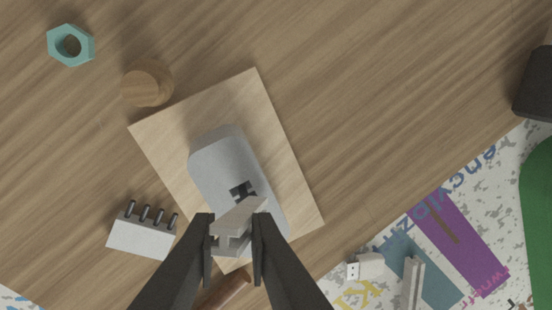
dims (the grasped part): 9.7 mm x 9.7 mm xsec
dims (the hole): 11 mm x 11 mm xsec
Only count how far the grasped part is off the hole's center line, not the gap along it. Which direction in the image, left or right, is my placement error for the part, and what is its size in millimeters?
Right, 5.5 mm
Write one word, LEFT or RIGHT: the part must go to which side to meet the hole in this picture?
LEFT
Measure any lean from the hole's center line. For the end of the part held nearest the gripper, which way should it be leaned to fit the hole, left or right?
right
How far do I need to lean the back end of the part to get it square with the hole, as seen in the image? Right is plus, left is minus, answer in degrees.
13.9°
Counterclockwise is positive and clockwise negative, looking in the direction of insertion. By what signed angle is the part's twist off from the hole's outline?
-27.1°
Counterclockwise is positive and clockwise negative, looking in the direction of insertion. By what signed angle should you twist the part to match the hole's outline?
+27.1°
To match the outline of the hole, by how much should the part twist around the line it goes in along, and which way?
Anticlockwise, 27.1°.
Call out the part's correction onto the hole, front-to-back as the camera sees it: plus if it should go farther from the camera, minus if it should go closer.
-7.1 mm
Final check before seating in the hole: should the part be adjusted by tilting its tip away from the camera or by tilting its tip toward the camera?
It should be adjusted by tilting its tip 23.1° toward the camera.
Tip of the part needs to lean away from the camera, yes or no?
No
